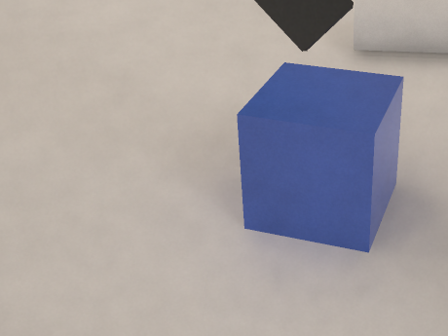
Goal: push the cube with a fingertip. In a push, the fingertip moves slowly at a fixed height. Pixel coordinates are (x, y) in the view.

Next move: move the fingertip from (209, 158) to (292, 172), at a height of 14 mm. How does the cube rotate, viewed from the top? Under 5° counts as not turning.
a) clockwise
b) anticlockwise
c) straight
c
